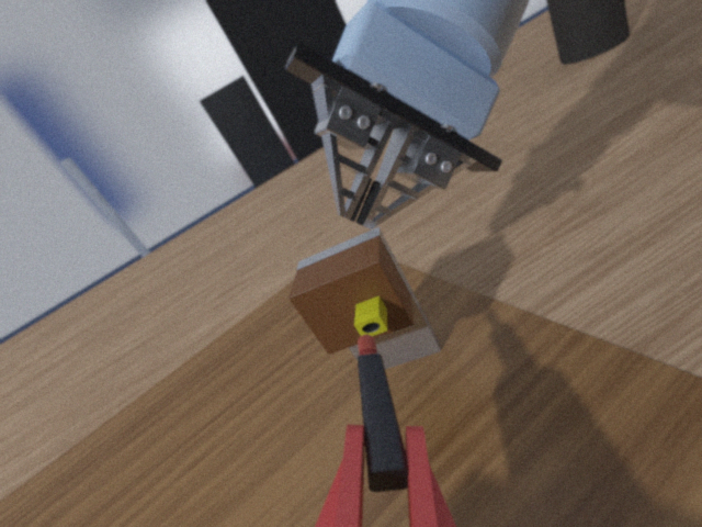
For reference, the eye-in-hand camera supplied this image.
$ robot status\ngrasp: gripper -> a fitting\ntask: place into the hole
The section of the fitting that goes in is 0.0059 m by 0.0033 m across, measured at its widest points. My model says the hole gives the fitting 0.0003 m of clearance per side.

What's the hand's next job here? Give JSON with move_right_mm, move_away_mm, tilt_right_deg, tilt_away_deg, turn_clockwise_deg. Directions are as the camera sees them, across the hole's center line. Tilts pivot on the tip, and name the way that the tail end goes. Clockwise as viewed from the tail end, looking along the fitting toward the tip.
{"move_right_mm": 1.8, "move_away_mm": 3.4, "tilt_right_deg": -8, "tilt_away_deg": 2, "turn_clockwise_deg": -24}

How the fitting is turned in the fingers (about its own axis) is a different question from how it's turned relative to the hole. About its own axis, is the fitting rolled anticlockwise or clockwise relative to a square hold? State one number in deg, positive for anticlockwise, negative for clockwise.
0

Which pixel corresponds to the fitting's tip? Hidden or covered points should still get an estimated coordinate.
[365, 336]

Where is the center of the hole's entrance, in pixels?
[370, 327]

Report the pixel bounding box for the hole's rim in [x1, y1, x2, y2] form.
[362, 322, 379, 332]

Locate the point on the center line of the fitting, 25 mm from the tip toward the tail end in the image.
[374, 392]

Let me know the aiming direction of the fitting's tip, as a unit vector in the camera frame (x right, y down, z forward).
[-0.08, -0.48, 0.87]

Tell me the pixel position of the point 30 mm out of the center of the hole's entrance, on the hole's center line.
[369, 391]

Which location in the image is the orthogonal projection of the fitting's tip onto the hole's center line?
[370, 344]

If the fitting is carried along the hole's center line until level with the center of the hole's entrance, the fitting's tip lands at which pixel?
[366, 320]
